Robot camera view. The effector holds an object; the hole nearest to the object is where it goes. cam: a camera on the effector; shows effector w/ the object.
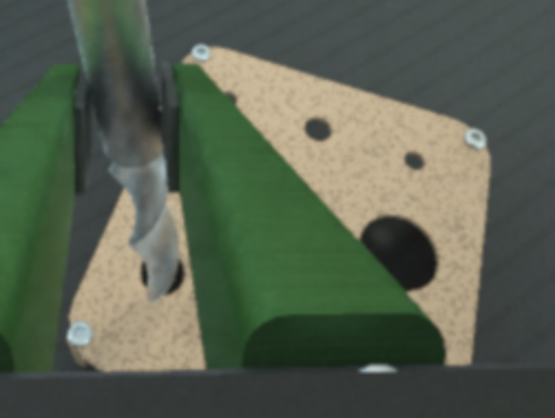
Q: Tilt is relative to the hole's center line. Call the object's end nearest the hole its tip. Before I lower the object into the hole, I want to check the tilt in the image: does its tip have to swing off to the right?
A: No

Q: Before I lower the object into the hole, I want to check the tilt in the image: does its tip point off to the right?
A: Yes

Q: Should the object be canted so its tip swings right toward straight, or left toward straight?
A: Left

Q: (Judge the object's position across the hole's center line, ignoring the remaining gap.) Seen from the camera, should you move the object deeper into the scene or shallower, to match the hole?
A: Deeper

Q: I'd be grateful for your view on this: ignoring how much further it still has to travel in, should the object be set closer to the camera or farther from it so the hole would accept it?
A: farther

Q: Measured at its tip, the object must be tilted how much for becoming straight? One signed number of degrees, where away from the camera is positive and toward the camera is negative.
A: +6°

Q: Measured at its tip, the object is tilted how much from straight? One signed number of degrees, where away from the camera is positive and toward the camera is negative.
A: -6°

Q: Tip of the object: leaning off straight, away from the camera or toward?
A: Toward
